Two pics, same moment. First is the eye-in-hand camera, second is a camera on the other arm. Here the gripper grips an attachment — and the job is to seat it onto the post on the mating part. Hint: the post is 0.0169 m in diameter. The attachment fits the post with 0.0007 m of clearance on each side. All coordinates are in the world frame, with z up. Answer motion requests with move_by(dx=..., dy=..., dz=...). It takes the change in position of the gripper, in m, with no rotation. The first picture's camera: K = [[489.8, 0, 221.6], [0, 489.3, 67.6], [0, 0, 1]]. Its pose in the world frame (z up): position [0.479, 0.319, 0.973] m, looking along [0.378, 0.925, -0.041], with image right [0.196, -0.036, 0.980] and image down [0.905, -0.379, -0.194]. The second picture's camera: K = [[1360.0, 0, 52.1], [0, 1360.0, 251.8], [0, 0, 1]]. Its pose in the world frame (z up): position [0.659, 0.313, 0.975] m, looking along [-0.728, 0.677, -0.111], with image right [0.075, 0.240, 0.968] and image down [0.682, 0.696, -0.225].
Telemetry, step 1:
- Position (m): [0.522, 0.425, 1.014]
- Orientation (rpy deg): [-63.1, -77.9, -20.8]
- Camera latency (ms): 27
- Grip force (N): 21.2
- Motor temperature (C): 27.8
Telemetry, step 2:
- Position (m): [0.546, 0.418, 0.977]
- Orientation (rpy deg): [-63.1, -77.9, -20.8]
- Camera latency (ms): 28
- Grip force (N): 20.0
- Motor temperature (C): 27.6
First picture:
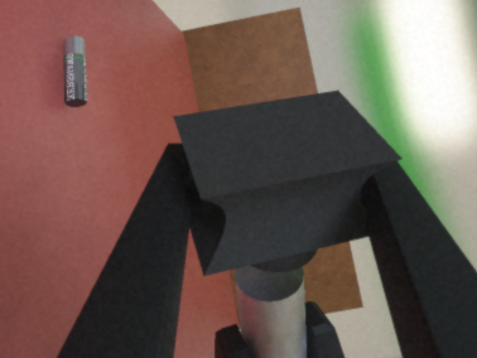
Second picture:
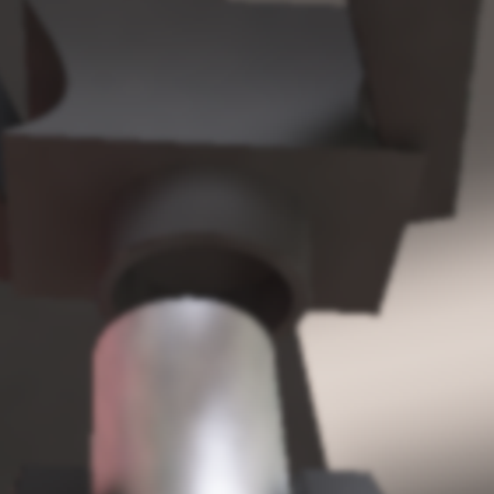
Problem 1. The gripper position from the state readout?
[0.546, 0.418, 0.977]

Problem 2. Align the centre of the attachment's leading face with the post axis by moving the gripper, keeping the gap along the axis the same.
move_by(dx=0.000, dy=-0.002, dz=-0.002)

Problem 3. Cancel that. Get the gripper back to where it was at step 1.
move_by(dx=-0.024, dy=0.007, dz=0.037)
